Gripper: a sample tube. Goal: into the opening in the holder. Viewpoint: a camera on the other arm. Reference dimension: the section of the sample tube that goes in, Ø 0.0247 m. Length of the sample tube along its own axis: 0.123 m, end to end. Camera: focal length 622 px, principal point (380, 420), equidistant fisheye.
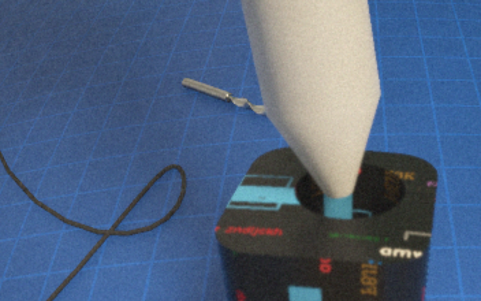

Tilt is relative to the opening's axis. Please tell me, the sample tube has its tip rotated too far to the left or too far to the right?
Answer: Too far to the right.
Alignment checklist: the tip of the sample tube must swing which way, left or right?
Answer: left
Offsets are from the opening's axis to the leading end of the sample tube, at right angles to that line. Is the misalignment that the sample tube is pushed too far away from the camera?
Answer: No
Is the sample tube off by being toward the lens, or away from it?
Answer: Toward the lens, 3.0 mm.
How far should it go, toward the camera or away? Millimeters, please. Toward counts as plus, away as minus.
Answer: -3.0 mm
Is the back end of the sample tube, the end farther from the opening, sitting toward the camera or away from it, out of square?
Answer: Away from it
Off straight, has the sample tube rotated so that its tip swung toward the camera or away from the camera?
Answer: Toward the camera
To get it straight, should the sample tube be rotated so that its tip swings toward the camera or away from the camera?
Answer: Away from the camera
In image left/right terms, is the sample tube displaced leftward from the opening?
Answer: Yes
